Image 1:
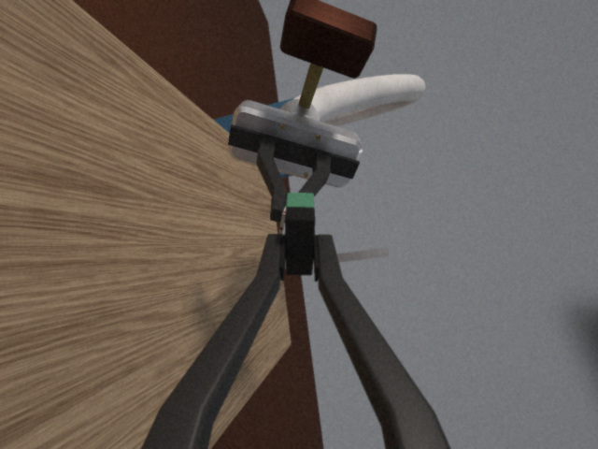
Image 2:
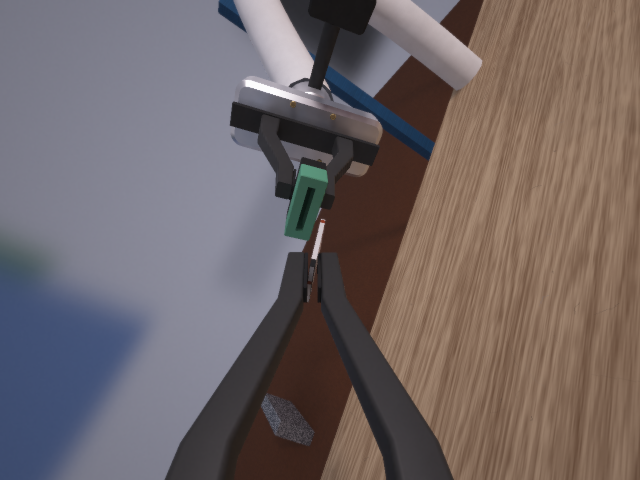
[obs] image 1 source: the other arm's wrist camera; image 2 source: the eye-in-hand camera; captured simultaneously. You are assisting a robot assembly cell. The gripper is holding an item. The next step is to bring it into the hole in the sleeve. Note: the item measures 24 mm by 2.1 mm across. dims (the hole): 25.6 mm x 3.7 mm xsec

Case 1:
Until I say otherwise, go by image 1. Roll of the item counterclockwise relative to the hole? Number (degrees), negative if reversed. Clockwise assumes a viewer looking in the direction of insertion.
9
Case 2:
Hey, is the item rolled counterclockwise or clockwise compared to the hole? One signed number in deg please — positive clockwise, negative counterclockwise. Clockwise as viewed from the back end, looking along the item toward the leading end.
-9
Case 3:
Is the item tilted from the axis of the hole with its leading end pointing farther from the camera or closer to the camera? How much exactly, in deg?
7° closer
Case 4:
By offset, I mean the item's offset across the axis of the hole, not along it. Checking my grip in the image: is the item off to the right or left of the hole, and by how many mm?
Left, 10.3 mm
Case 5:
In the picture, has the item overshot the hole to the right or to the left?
It has overshot to the left.
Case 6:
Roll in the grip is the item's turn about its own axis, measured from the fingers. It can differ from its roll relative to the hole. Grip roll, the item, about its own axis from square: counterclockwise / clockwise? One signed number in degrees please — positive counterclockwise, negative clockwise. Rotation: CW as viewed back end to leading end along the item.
-6
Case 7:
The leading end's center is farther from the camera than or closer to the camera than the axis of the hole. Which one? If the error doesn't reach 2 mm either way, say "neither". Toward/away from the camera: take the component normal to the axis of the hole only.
Farther
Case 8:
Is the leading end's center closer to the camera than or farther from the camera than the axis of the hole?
Farther
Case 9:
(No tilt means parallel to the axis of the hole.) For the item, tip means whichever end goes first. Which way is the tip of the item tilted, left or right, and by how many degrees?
Left, 9 degrees
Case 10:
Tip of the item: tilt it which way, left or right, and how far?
9° to the right
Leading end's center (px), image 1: (281,231)
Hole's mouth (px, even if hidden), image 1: (300,220)
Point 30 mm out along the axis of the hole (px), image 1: (300,193)
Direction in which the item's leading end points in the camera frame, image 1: [-0.15, 0.46, -0.87]
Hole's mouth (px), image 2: (304,210)
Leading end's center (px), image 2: (320,237)
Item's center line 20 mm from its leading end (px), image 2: (313,265)
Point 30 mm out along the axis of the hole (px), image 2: (303,247)
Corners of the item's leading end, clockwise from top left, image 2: (321,218), (325,219), (319,254), (315,253)
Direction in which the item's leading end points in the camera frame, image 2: [0.15, -0.65, 0.75]
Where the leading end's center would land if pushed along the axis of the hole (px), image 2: (320,233)
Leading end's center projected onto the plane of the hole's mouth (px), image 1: (280,236)
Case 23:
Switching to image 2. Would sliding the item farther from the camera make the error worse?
Yes
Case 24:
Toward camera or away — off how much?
13.5 mm away from the camera.
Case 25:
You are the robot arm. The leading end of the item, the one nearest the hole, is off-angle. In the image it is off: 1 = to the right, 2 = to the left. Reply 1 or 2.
1
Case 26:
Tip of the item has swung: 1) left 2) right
2
